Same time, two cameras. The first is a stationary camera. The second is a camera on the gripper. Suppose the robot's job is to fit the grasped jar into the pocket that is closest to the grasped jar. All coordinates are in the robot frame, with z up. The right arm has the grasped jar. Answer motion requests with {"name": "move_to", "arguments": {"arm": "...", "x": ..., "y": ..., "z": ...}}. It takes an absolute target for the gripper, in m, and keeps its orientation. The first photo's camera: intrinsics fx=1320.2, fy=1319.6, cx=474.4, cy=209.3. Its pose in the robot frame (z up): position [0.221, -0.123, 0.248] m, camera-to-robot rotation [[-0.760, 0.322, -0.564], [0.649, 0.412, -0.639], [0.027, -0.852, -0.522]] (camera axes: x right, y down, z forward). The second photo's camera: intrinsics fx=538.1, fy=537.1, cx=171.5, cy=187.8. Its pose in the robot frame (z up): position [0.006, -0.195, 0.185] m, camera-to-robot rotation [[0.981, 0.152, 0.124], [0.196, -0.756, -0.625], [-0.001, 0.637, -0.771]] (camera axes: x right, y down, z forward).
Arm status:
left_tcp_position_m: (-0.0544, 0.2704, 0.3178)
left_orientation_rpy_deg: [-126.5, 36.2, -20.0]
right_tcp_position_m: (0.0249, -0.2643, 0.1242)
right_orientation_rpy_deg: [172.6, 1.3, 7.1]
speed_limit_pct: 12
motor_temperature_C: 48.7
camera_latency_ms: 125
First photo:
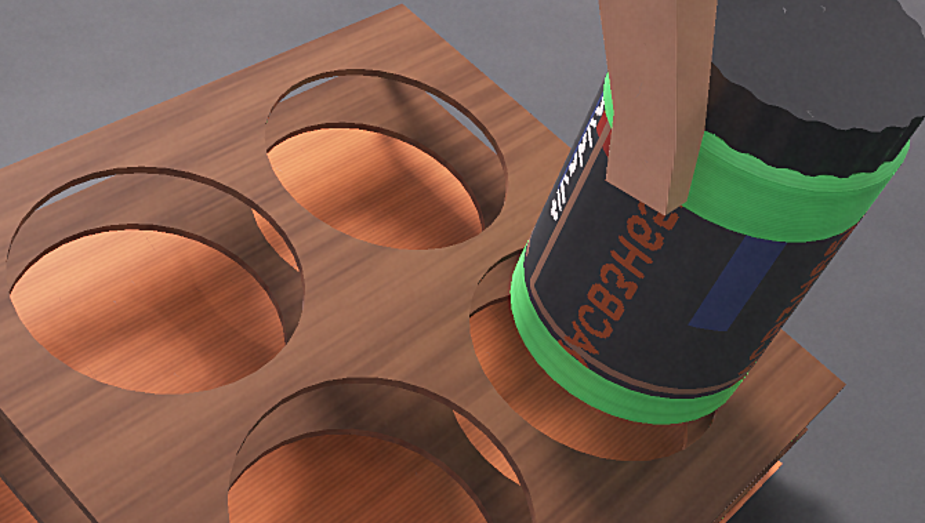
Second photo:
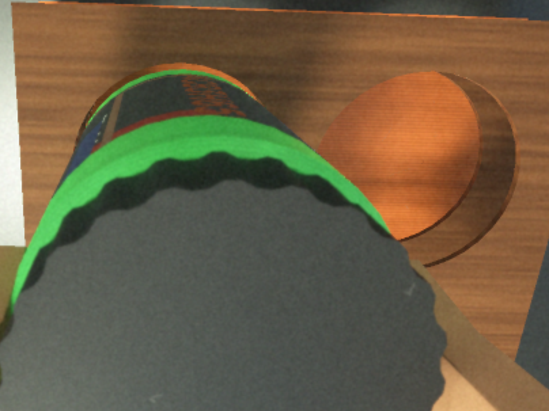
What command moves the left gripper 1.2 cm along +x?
{"name": "move_to", "arguments": {"arm": "left", "x": -0.0424, "y": 0.2704, "z": 0.3178}}

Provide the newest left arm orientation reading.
[-126.5, 36.2, -20.0]

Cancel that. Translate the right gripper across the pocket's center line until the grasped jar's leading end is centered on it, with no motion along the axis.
{"name": "move_to", "arguments": {"arm": "right", "x": 0.0254, "y": -0.2672, "z": 0.1253}}
